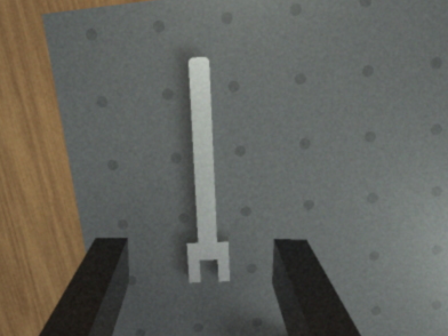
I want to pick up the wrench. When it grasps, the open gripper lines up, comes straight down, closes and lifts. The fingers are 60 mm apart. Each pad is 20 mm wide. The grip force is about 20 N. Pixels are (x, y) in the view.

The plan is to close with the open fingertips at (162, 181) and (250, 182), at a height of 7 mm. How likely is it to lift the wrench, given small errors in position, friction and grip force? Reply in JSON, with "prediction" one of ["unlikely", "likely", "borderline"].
{"prediction": "borderline"}
